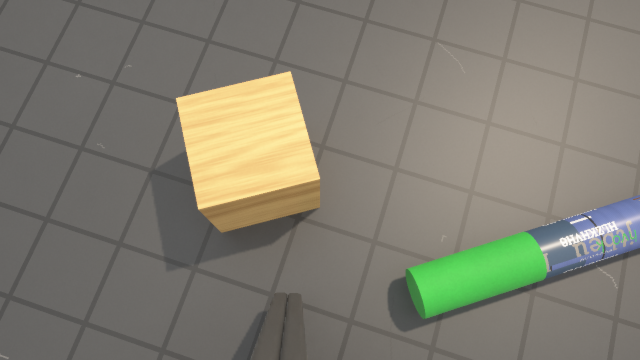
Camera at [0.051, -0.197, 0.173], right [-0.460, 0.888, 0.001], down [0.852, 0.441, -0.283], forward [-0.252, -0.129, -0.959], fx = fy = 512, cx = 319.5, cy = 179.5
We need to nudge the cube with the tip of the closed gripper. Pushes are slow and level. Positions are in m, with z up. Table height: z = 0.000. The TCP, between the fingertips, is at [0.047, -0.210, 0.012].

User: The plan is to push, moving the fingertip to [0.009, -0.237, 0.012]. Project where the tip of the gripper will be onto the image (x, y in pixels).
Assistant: [270, 155]

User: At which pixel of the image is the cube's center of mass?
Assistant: [253, 157]

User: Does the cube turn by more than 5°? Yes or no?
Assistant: Yes
